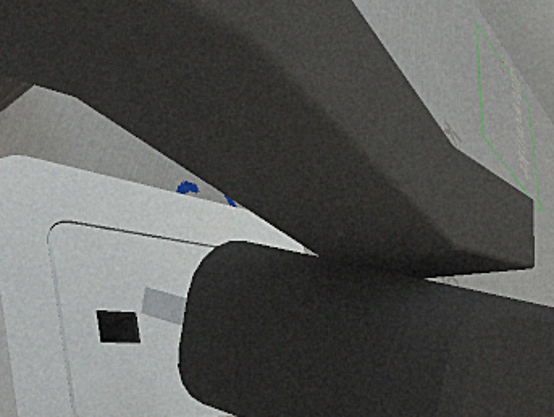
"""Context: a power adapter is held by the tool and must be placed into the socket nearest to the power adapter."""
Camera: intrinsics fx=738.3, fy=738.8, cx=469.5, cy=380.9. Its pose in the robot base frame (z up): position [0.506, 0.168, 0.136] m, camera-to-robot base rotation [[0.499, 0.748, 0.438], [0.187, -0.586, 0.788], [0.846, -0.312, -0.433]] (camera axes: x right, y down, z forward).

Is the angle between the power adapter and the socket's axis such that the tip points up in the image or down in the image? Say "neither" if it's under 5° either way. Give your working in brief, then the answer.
Tip at x=214, y=306
50 mm back along its center line: x=475, y=380
If it were straight, that would be at x=483, y=226
The difference has a component of 142.4 px down in the image
At about 7.42 px/mm, that's 142.4 / 7.42 = 19.2 mm
Its tail end leans asin(19.2 / 50) = 23° that way, so its tip points up in the image
Answer: up
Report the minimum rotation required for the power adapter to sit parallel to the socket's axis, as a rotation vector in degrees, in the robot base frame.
[-15, -18, 0]
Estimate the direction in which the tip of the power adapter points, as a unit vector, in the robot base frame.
[-0.41, 0.34, -0.85]
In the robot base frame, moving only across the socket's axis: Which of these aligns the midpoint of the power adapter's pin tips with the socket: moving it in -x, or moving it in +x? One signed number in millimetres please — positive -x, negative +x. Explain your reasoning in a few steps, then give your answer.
Move down in the image ≈ 1.7 mm, along [0.92, -0.36, -0.14]
Move away from the camera ≈ 4.7 mm, along [0.36, 0.93, 0.04]
x: 1.7 × 0.92 + 4.7 × 0.36 = 3.3 mm
Answer: -3.3
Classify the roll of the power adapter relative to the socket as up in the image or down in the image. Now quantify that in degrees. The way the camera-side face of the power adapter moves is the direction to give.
1° up
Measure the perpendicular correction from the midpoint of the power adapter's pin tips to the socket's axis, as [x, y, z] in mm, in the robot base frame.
[3.3, 3.8, -0.1]
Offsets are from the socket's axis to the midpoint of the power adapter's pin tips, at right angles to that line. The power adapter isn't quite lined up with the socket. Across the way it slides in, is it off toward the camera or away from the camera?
toward
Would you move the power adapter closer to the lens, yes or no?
No
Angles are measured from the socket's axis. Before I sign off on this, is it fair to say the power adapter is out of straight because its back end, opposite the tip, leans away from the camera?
No
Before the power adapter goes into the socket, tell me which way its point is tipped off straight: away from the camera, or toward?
Away
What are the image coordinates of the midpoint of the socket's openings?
x=171, y=329
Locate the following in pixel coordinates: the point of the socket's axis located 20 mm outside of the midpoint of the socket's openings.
x=254, y=305
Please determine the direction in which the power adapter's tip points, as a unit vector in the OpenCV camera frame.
[-0.86, -0.24, 0.45]
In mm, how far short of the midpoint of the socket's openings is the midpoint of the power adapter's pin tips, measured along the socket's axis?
15.9 mm
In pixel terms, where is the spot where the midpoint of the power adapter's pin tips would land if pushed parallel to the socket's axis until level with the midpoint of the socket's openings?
x=148, y=326
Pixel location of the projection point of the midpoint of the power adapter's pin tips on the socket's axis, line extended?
x=237, y=310
